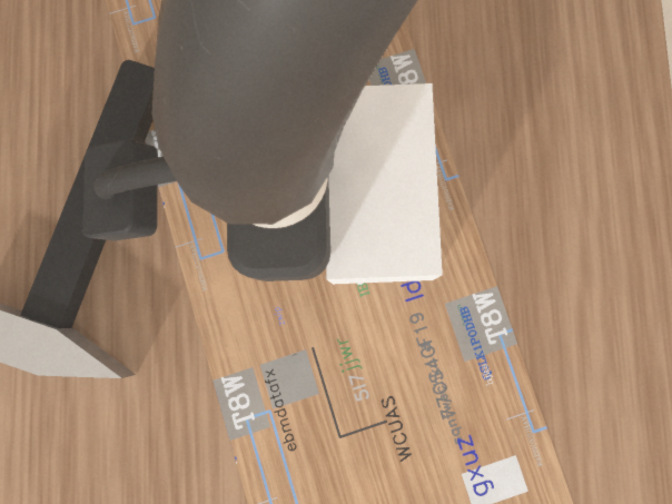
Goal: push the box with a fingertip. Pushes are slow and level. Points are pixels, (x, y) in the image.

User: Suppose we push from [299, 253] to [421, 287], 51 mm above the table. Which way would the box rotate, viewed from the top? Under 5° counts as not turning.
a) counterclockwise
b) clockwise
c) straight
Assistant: a
